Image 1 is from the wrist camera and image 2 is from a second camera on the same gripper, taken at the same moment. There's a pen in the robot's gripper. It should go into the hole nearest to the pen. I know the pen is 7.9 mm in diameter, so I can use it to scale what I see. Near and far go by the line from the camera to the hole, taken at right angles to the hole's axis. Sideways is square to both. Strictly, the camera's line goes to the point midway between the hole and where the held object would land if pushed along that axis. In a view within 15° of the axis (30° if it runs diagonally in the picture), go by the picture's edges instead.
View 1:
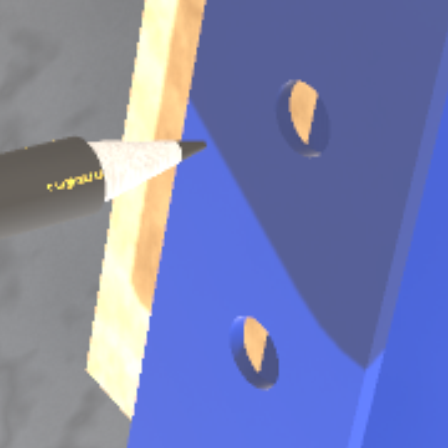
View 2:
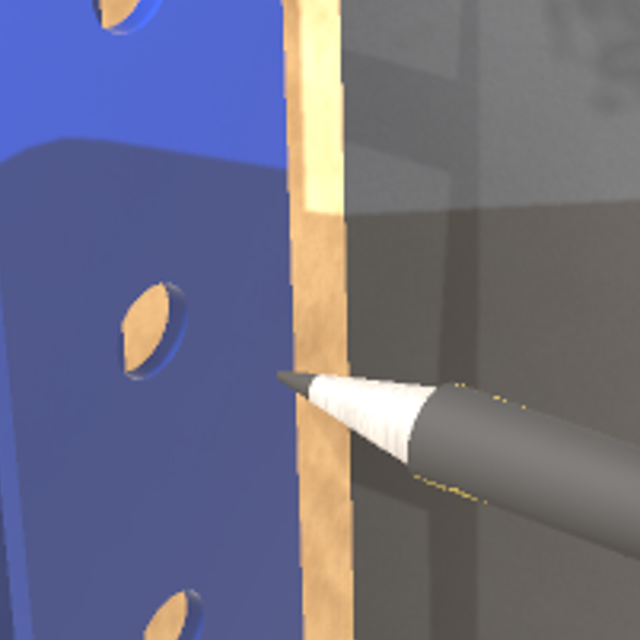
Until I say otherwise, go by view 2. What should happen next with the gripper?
It's lined up and straight, so guide it straight in.
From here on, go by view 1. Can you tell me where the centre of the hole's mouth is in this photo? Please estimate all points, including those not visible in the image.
(302, 118)
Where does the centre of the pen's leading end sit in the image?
(204, 144)
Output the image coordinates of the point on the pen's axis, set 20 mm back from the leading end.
(44, 184)
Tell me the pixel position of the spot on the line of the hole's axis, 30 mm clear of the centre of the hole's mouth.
(72, 176)
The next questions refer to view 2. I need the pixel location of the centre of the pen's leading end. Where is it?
(279, 374)
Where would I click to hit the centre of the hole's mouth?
(153, 331)
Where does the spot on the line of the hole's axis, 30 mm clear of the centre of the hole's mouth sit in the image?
(450, 438)
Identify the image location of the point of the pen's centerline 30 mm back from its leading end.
(596, 488)
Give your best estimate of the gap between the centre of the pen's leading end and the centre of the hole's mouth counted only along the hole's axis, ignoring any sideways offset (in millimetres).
13 mm
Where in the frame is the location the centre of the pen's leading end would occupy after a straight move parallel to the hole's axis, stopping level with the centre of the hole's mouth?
(153, 329)
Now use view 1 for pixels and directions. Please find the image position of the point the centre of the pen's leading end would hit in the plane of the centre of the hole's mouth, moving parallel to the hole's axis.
(301, 120)
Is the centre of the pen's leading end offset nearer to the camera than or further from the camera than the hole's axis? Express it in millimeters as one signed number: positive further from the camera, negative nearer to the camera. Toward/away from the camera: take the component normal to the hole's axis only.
0
